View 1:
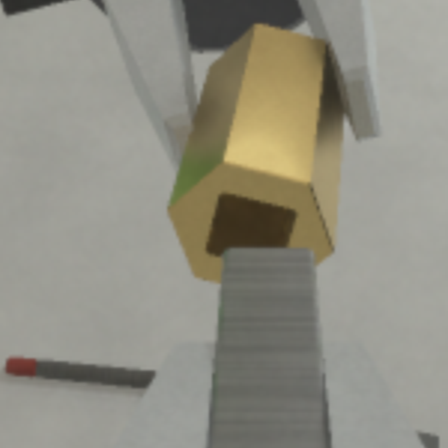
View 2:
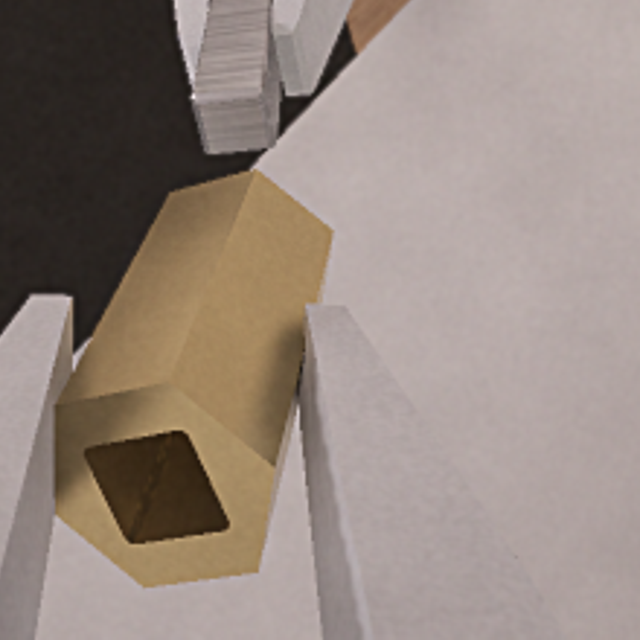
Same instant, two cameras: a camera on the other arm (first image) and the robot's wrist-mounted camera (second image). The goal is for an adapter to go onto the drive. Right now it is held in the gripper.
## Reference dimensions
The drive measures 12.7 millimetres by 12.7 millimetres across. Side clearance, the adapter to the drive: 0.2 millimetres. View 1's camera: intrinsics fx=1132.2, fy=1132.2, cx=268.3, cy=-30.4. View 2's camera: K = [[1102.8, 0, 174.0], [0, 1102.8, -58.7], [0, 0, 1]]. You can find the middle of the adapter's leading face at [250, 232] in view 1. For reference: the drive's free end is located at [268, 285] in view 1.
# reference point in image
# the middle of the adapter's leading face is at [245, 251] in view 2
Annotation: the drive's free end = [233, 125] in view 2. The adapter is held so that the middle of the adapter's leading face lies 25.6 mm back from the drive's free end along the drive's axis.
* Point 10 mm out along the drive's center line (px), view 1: [268, 251]
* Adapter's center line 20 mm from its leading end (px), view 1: [263, 162]
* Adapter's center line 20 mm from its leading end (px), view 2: [214, 333]
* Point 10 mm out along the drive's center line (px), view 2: [228, 163]
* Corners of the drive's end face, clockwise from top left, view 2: [196, 103], [258, 96], [270, 148], [209, 154]
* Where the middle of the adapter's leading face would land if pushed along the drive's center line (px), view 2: [256, 145]
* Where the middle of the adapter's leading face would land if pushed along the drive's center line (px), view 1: [247, 314]
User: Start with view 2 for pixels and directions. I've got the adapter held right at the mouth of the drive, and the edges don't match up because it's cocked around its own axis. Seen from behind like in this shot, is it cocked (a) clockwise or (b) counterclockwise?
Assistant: b
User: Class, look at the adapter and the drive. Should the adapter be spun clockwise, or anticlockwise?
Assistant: clockwise
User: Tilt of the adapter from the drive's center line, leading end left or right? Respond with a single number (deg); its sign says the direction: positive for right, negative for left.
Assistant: 8.7
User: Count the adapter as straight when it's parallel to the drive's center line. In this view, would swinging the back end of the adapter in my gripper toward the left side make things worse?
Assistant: Yes
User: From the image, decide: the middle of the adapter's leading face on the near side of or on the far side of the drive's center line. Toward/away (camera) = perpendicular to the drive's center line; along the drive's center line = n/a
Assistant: Far side
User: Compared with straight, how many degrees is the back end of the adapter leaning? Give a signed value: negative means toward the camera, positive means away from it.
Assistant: -9.5°
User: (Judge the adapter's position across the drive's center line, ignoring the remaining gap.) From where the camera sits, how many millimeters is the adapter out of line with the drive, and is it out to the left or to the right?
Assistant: 4.2 mm, to the right
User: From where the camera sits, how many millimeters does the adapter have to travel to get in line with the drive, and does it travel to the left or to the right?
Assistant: 4.2 mm, to the left
